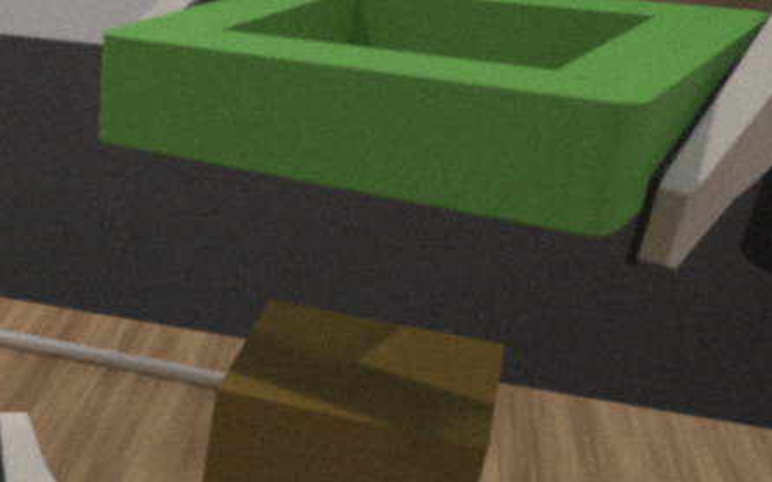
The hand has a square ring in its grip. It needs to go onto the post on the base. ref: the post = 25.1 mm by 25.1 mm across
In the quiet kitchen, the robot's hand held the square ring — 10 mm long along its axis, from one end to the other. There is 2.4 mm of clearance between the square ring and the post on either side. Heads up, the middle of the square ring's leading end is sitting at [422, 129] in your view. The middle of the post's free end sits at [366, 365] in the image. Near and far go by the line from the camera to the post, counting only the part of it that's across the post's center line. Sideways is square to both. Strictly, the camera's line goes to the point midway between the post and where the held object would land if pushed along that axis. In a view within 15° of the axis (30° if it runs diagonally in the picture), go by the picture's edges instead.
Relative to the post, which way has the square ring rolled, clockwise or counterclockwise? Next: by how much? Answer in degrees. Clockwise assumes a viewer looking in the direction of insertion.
15.6° clockwise

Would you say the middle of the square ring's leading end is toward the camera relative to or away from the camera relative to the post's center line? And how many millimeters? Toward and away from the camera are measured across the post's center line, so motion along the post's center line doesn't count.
7 mm away

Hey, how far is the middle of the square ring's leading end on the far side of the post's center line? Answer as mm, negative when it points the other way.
7

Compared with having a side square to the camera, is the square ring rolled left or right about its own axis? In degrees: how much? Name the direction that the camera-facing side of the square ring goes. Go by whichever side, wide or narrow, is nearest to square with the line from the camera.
19.3° left

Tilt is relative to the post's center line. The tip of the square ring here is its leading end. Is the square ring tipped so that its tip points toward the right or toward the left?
Its tip points toward the right.

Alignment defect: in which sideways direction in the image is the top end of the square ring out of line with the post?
Left

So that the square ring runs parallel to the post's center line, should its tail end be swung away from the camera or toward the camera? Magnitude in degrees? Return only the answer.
0.0°
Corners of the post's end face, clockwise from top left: [270, 299], [504, 344], [488, 448], [216, 388]
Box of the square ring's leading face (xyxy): [89, 60, 743, 242]
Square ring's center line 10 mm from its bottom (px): [440, 23]
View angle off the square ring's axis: 76.2°
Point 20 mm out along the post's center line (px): [409, 175]
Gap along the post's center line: 23 mm
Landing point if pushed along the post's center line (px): [375, 339]
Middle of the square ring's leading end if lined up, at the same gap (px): [415, 147]
